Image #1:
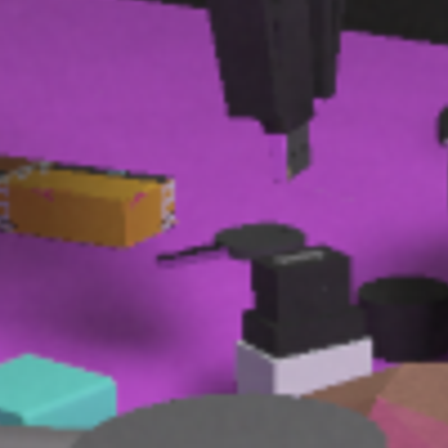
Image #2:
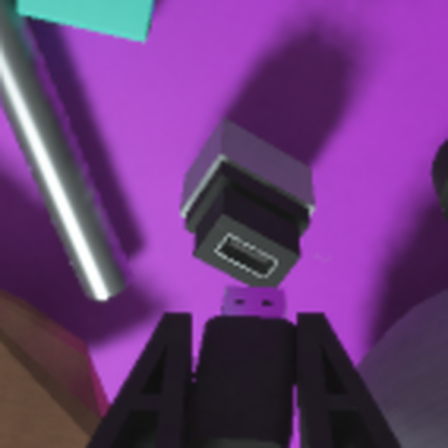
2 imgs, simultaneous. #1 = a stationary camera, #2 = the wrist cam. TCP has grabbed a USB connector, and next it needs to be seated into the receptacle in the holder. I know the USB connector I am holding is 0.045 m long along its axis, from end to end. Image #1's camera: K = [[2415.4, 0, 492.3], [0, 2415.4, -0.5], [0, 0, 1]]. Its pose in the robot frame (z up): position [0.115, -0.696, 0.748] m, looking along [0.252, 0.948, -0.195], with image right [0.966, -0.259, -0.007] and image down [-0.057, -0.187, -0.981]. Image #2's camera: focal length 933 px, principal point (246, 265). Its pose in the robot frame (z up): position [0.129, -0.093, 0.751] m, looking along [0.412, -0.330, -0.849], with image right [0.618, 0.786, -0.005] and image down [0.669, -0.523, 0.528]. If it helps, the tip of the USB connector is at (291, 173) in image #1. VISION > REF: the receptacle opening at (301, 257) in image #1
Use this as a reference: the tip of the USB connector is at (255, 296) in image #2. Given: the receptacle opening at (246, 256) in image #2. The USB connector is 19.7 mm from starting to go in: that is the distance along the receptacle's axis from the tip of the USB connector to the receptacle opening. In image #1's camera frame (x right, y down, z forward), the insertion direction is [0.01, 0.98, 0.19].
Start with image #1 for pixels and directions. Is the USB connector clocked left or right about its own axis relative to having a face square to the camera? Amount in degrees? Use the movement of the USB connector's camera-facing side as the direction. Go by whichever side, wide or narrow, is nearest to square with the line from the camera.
Hard to tell from this view: probably between 50.0 deg left and 9.0 deg left. I'd look again from closer, or from another side.
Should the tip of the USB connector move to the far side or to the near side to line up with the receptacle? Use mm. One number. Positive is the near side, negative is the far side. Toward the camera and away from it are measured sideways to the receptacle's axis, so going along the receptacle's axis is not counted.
3
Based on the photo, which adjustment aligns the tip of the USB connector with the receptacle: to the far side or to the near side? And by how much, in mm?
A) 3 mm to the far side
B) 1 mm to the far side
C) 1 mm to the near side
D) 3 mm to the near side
D
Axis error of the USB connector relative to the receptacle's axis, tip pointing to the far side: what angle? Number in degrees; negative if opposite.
3.6
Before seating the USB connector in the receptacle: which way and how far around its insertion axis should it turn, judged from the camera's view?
clockwise 32.0°
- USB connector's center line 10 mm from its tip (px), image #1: (289, 132)
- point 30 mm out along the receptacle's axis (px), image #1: (298, 133)
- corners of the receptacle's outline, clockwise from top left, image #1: (273, 259), (318, 250), (329, 255), (283, 264)
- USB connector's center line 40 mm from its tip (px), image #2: (238, 433)
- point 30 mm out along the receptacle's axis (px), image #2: (246, 339)
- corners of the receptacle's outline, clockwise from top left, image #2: (228, 235), (277, 261), (264, 277), (216, 251)
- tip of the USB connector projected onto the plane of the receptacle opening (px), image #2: (255, 245)
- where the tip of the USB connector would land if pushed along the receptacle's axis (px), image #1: (293, 253)
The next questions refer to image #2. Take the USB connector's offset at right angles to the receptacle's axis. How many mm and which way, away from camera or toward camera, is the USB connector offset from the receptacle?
3 mm toward the camera.
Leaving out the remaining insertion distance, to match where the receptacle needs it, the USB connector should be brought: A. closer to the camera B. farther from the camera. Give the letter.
B
